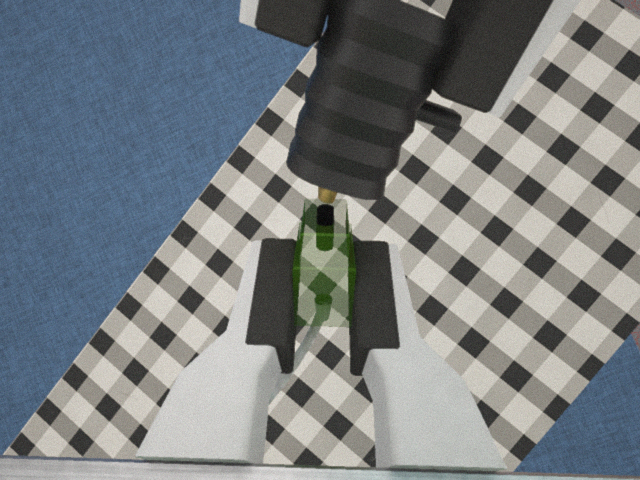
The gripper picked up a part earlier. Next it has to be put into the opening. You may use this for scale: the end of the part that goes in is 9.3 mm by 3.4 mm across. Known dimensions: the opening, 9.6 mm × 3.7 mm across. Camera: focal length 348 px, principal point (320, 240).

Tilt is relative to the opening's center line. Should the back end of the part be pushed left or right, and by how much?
Left, 17°
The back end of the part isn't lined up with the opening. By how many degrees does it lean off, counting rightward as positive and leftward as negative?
+17°
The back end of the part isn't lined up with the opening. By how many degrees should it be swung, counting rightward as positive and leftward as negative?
-17°
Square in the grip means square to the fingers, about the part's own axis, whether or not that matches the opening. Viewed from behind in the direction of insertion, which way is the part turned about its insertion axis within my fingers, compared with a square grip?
Anticlockwise
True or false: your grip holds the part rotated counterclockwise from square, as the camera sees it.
True
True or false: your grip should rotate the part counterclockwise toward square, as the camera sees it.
False
